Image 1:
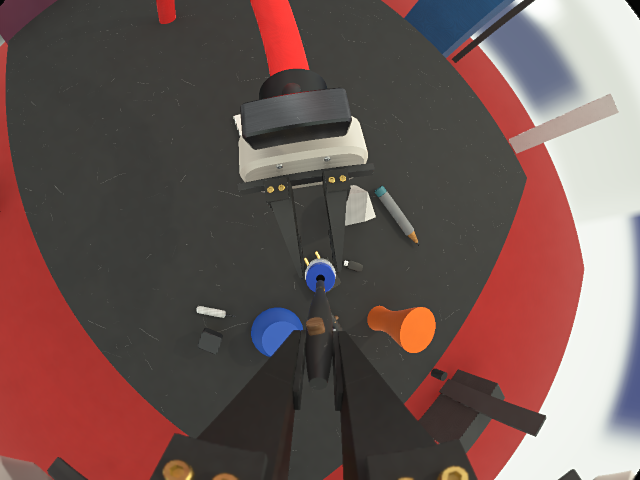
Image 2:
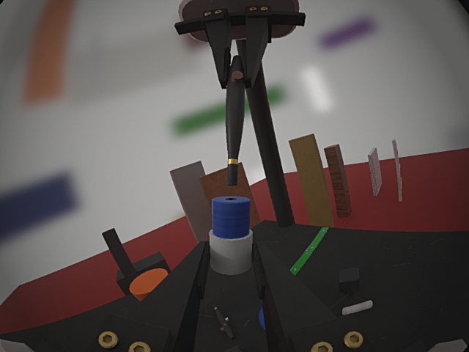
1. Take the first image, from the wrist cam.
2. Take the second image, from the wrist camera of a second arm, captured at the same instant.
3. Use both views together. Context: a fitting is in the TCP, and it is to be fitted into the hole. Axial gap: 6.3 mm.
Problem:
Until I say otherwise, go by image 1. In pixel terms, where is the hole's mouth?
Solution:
(320, 278)

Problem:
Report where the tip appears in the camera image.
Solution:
(320, 283)

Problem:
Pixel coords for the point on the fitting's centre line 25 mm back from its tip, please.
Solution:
(320, 302)

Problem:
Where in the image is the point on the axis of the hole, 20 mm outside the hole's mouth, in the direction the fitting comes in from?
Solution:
(320, 284)

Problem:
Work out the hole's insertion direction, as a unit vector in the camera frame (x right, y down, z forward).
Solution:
[0.01, -0.01, 1.00]

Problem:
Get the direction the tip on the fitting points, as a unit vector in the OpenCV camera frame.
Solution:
[0.03, -0.21, 0.98]

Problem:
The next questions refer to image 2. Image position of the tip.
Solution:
(231, 185)

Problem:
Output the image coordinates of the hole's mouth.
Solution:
(230, 199)

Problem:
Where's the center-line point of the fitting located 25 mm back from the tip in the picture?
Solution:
(234, 136)

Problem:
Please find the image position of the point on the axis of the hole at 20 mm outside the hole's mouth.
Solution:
(230, 156)

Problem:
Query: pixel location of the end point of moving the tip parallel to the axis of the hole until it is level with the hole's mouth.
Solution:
(231, 198)

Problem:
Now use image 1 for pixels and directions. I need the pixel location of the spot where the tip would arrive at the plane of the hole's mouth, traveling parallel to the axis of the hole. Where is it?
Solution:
(320, 282)

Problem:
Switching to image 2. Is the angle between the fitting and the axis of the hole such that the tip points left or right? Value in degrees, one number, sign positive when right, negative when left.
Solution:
-2

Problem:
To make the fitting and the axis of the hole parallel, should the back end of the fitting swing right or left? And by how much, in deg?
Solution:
2 degrees left

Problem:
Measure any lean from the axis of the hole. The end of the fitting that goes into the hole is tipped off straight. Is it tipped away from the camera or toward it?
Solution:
toward
